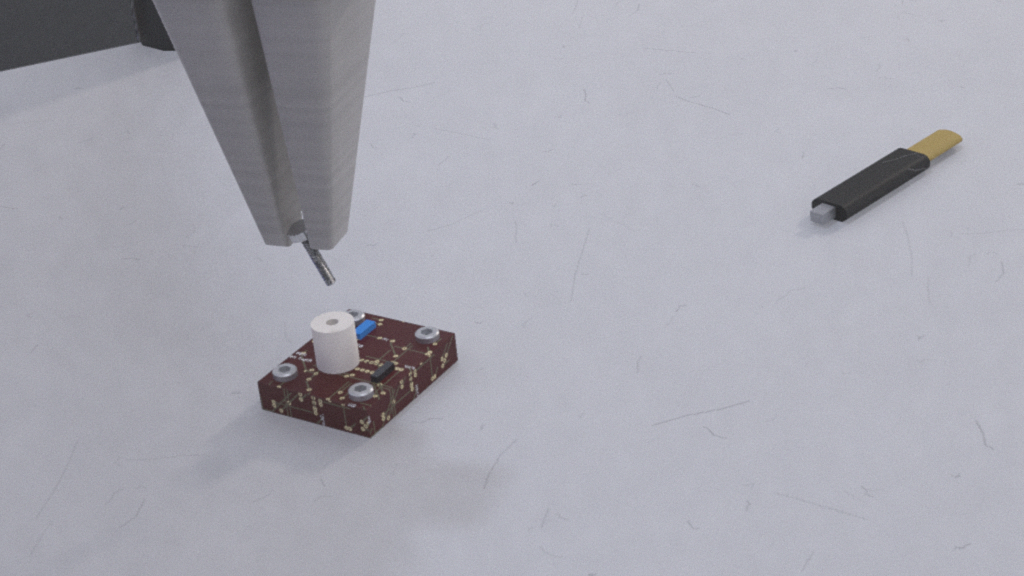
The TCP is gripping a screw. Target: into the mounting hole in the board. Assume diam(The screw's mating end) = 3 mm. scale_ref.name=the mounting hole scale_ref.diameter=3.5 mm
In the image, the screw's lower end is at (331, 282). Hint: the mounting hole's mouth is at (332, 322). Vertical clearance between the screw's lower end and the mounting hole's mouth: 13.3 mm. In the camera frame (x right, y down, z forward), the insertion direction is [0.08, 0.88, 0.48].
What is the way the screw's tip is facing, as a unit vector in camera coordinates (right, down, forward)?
[0.38, 0.75, 0.54]
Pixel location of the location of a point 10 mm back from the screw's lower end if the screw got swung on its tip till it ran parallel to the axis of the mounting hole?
(326, 249)
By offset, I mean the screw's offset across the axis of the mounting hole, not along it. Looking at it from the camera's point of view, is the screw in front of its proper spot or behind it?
front
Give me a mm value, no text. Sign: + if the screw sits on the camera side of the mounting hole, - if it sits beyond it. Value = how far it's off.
2.8
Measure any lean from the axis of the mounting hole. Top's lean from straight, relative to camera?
4° toward the camera.
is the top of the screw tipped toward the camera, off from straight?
yes
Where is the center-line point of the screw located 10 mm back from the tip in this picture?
(314, 254)
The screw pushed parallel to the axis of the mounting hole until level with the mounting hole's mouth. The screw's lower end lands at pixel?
(337, 326)
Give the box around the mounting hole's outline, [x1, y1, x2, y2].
[325, 318, 338, 325]
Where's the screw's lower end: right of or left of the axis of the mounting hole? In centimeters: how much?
right, 0.13 cm
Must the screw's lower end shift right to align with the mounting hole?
no
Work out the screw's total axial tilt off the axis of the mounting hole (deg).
19°
